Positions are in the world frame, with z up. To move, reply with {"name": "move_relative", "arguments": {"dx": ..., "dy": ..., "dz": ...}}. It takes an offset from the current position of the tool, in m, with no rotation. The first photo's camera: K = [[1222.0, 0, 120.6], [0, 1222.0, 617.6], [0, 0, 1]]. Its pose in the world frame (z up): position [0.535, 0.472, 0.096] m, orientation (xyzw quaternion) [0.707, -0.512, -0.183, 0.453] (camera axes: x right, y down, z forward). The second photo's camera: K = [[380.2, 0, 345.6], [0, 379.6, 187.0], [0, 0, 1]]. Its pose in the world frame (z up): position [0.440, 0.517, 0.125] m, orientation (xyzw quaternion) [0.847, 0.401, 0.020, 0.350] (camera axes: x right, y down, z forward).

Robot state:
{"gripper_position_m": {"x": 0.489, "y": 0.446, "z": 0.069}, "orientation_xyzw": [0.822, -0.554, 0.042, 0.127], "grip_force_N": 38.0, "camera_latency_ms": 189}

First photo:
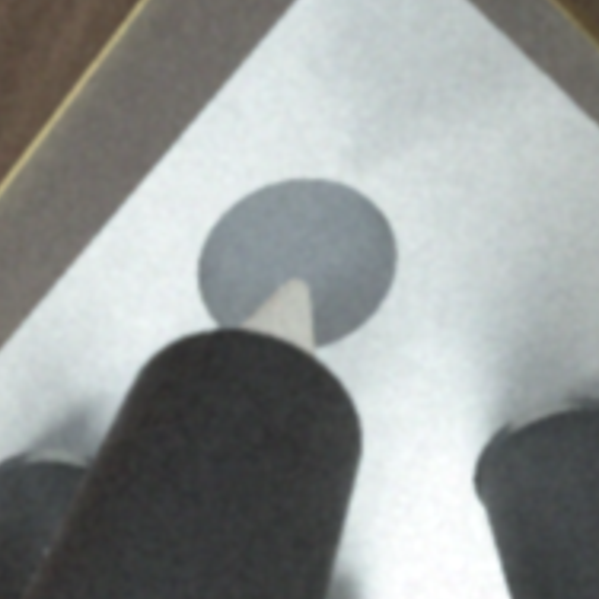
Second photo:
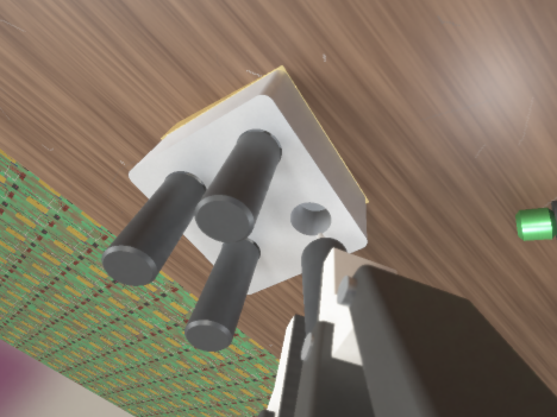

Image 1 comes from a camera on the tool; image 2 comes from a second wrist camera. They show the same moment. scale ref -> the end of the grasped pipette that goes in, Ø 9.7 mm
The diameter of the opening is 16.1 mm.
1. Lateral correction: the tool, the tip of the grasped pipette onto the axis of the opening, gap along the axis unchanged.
{"name": "move_relative", "arguments": {"dx": -0.003, "dy": -0.003, "dz": 0.001}}
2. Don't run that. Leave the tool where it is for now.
{"name": "move_relative", "arguments": {"dx": 0.000, "dy": 0.000, "dz": 0.000}}
